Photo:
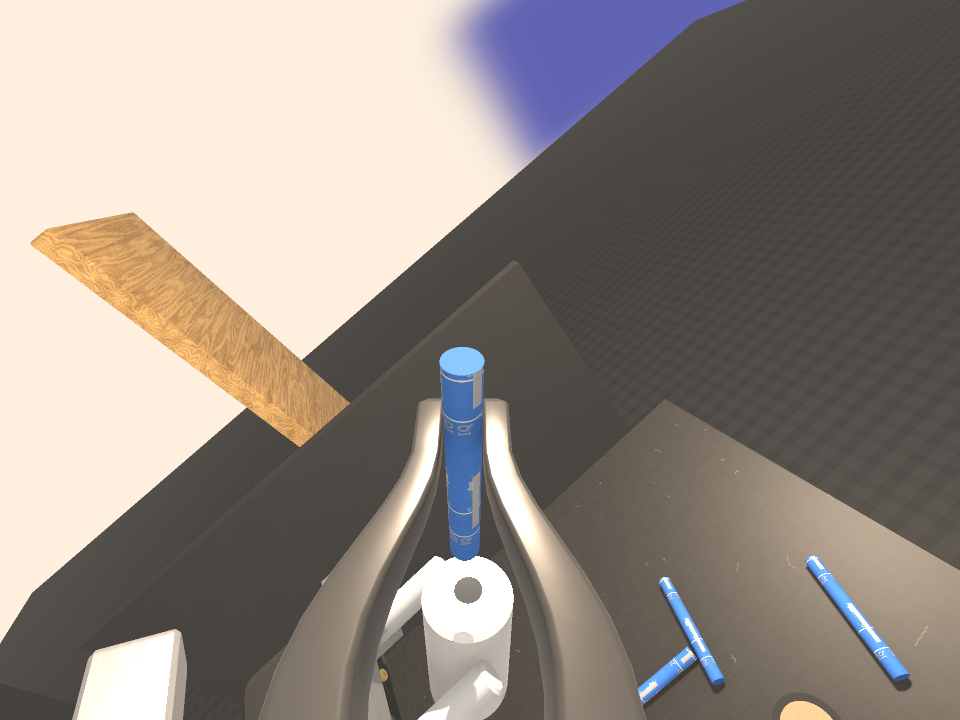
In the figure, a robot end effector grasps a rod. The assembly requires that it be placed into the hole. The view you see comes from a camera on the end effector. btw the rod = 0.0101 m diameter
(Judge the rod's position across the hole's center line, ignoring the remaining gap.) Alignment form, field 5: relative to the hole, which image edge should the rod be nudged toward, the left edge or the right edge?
Right edge

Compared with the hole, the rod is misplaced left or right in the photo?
Left

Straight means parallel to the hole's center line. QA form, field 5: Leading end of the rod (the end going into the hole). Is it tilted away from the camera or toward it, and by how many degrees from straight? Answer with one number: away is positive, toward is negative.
10°

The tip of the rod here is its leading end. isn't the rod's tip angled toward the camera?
no

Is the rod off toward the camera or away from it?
toward

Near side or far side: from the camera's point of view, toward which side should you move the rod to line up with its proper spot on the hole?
Far side
